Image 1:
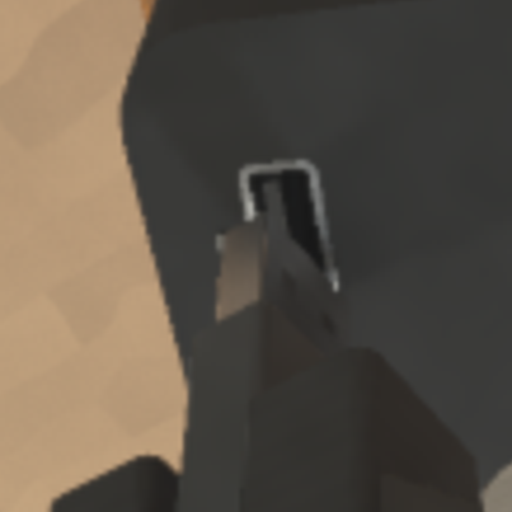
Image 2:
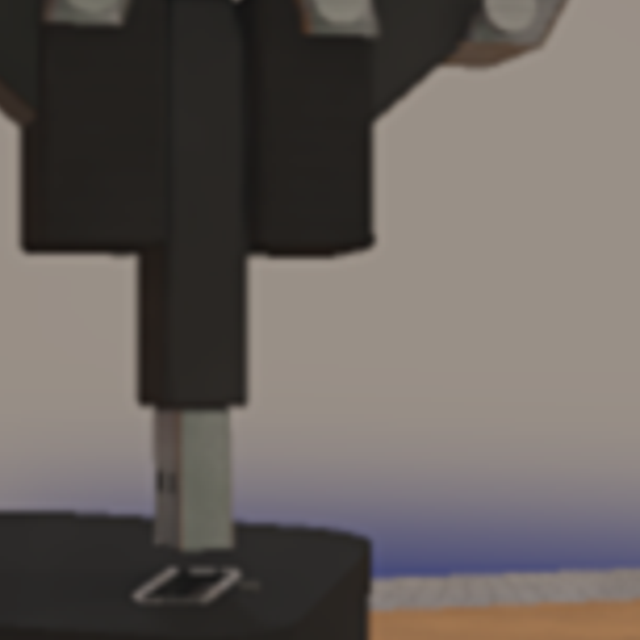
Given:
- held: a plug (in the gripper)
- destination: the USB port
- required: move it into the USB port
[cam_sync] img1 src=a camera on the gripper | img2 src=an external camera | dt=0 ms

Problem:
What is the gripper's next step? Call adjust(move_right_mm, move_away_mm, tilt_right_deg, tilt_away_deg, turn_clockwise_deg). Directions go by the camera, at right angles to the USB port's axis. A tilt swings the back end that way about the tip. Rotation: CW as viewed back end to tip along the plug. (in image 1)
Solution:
adjust(-0.4, -1.0, -5, -5, 26)
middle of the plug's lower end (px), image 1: (288, 269)
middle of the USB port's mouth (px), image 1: (289, 236)
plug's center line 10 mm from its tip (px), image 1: (284, 353)
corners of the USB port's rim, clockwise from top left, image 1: (246, 173), (307, 167), (331, 296), (273, 301)
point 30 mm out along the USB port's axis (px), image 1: (244, 475)
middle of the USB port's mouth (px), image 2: (188, 585)
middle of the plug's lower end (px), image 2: (191, 547)
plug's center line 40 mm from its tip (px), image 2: (190, 84)
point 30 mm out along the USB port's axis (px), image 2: (196, 236)
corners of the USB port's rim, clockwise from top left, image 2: (139, 598), (178, 569), (233, 573), (197, 602)
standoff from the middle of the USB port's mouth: 3.1 mm
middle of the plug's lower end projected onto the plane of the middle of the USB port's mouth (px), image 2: (190, 582)
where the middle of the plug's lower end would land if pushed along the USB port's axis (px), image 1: (292, 247)
